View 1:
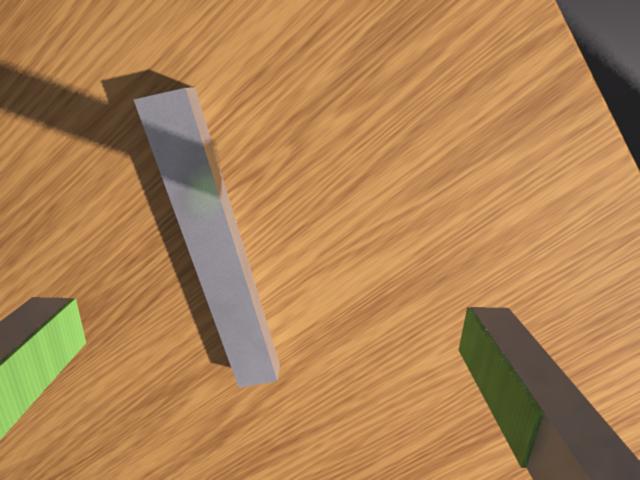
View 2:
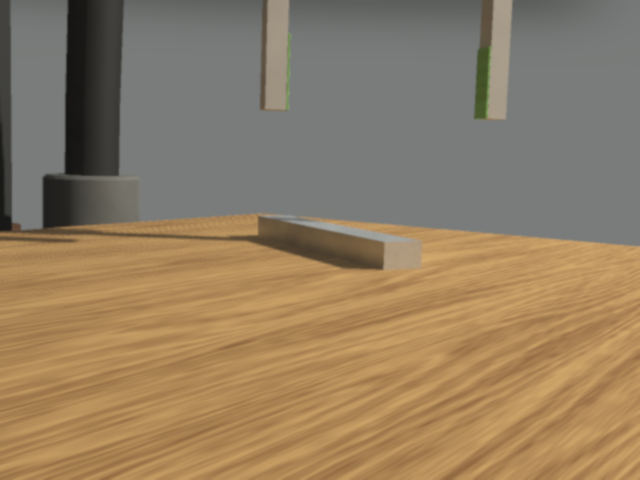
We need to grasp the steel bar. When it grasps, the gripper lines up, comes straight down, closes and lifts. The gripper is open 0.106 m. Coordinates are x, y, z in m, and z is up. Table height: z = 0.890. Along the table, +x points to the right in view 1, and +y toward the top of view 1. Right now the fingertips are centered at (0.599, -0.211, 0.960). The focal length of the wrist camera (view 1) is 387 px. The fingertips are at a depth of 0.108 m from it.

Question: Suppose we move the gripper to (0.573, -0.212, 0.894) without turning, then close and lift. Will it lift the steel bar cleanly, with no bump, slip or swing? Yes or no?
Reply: Yes
